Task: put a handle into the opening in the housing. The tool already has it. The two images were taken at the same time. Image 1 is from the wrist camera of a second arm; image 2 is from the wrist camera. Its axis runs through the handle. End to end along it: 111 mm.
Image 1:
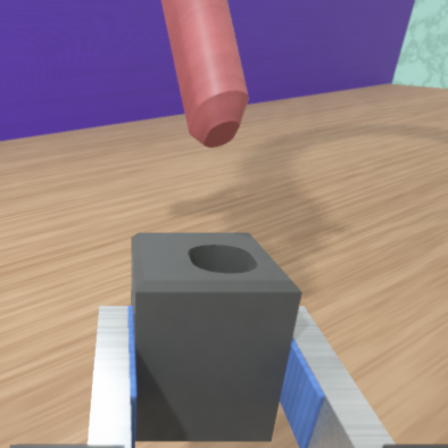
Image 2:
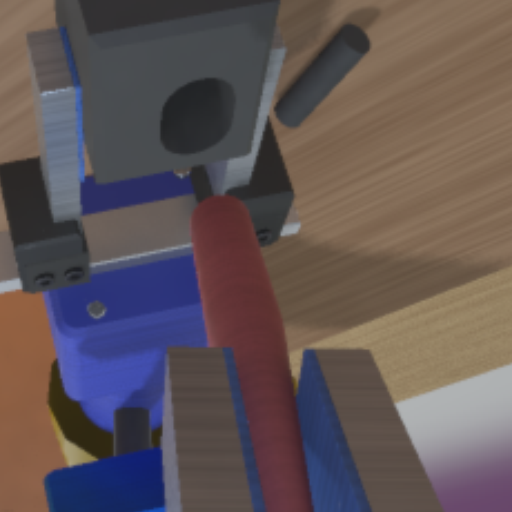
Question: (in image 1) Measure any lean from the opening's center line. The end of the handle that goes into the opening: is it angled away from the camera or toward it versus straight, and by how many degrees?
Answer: Toward the camera, 30.4°
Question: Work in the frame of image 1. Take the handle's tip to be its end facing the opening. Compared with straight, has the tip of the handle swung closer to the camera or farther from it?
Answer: closer
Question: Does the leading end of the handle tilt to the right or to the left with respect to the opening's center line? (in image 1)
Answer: Right
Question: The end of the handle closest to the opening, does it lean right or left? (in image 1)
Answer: It leans right.
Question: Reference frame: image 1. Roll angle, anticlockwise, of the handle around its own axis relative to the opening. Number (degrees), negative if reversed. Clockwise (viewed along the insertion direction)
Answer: 5.8
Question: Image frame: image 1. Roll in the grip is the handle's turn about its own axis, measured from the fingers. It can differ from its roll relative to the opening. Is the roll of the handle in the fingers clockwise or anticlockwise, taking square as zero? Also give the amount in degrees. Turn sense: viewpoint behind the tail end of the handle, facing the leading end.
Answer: Anticlockwise, 10.9 deg
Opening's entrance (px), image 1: (221, 257)
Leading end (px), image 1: (221, 135)
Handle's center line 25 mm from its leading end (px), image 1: (196, 20)
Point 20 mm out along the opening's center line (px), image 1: (231, 165)
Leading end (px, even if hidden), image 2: (219, 230)
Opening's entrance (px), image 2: (197, 118)
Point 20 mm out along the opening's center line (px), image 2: (225, 201)
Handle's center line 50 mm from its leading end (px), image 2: (254, 375)
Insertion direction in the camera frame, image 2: [-0.22, -0.90, 0.38]
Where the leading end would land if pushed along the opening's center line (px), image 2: (183, 120)
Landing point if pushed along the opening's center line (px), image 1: (209, 257)
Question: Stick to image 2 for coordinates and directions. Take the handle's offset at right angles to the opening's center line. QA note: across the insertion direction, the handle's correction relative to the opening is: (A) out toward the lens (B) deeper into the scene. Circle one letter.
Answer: B
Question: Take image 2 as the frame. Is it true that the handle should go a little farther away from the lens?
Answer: Yes
